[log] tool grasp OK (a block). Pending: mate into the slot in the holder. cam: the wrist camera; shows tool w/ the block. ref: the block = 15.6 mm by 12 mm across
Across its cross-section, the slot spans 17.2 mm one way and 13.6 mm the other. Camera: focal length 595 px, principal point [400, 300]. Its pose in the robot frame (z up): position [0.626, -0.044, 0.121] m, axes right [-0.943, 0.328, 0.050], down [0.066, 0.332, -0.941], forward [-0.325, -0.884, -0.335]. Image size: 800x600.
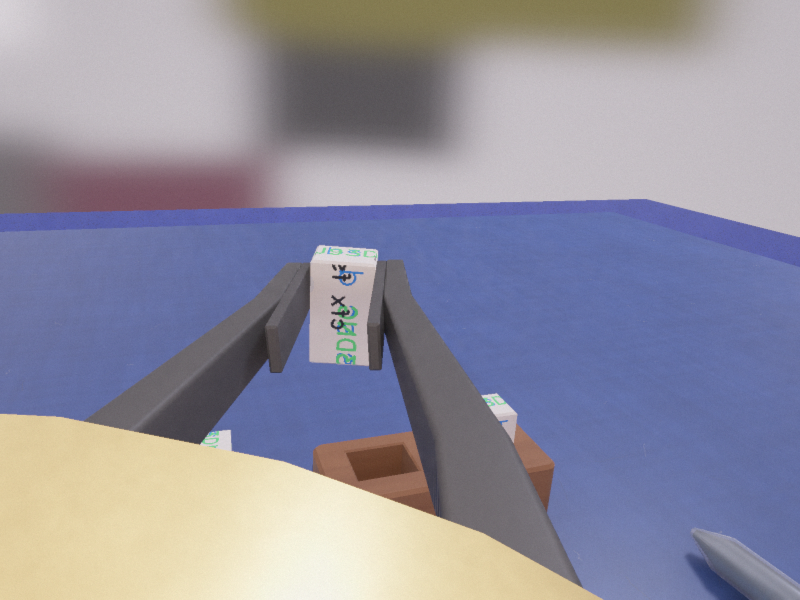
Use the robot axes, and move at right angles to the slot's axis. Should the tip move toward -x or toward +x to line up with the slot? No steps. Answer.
-x
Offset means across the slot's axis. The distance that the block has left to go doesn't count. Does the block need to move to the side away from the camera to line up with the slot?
No
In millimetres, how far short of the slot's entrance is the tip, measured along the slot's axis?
30.7 mm
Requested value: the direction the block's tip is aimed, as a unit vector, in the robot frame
[0.00, -0.07, -1.00]
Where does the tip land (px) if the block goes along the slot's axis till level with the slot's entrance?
[340, 452]
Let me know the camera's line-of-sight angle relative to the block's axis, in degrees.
61°
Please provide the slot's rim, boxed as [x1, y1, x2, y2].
[345, 442, 419, 480]
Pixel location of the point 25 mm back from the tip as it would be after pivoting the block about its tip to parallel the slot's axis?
[343, 264]
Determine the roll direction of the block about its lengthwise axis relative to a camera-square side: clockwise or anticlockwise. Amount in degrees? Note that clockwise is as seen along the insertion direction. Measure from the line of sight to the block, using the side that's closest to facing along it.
Clockwise, 5°
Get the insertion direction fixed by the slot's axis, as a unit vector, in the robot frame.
[0.00, 0.00, -1.00]
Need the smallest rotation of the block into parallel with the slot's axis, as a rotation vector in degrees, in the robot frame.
[4, 0, 0]
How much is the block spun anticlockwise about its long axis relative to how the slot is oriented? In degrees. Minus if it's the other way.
-20
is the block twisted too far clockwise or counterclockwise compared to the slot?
clockwise
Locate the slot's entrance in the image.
[381, 460]
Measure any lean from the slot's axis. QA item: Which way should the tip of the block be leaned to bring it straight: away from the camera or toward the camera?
The tip should be leaned 4° toward the camera.
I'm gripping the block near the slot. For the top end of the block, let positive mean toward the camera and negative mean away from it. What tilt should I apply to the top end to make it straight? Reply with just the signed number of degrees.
-4
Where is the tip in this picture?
[341, 354]
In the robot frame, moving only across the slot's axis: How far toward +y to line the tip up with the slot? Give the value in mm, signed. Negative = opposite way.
6.6
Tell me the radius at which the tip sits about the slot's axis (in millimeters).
12.3 mm
